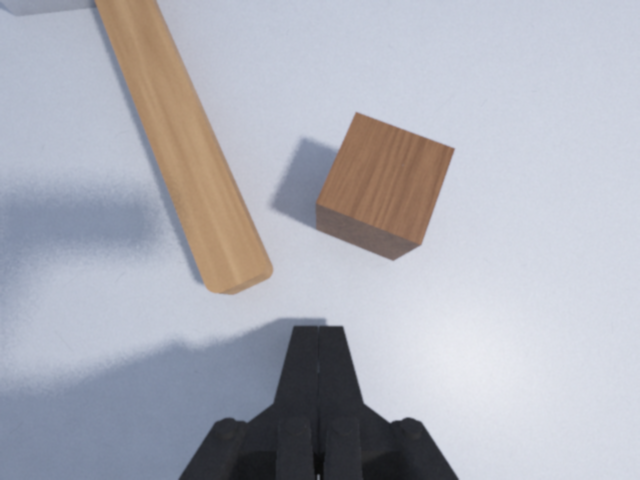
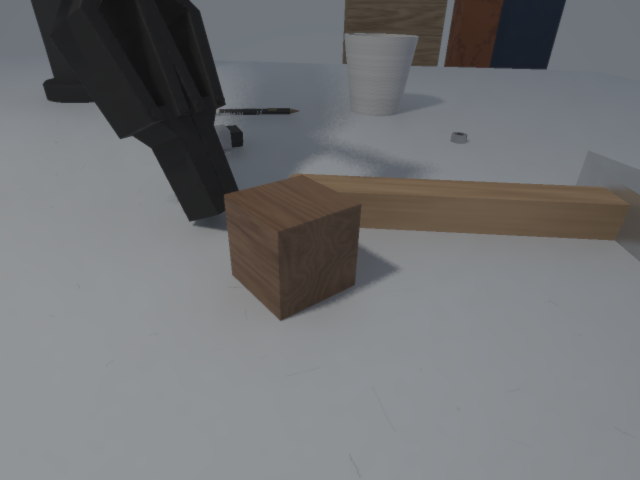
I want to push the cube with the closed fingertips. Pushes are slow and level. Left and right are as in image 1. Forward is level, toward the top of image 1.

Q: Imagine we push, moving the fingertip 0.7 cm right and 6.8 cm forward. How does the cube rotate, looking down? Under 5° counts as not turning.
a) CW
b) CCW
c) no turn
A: a
